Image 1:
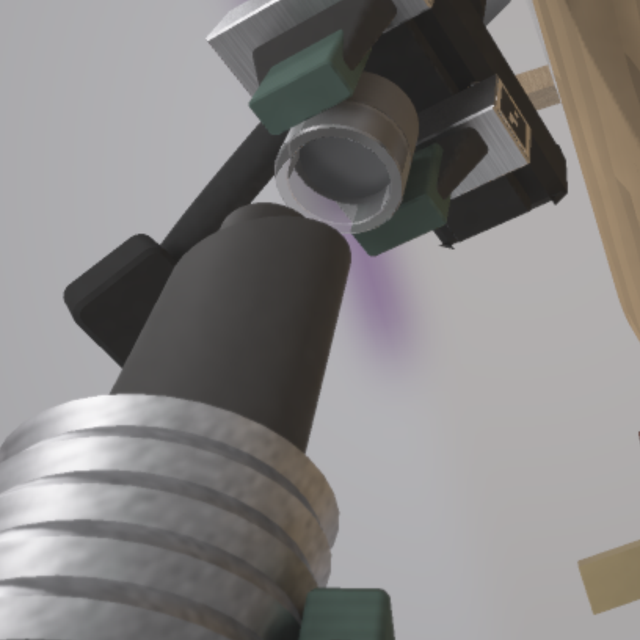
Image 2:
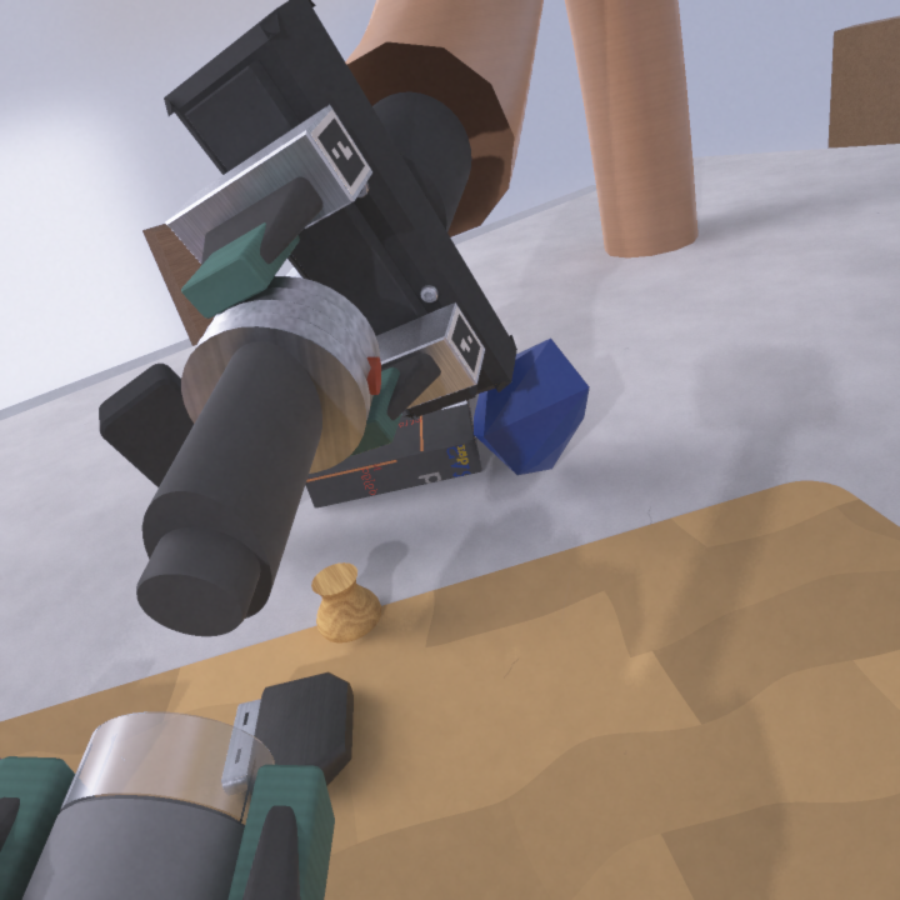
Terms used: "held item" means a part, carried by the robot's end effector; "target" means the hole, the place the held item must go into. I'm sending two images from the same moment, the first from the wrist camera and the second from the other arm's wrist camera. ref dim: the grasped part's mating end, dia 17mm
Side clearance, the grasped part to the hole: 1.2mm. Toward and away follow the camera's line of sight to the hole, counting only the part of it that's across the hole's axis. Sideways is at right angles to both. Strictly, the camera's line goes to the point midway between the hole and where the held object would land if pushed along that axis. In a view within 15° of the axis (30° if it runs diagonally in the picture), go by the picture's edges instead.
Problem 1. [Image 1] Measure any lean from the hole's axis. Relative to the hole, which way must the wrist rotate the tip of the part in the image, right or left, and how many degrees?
Right, 2 degrees
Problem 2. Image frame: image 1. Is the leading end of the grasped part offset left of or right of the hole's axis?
left
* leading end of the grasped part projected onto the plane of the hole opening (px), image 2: (143, 731)
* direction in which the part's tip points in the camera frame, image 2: [-0.06, 0.65, -0.75]
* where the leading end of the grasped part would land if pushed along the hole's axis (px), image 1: (299, 179)
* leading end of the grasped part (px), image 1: (271, 241)
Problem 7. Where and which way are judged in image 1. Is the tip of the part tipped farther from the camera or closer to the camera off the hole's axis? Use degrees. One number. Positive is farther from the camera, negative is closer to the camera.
0
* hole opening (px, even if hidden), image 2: (186, 752)
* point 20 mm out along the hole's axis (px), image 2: (225, 627)
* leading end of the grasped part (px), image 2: (189, 607)
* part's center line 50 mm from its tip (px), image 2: (273, 410)
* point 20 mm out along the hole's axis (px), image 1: (314, 246)
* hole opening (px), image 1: (338, 182)
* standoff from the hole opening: 20 mm
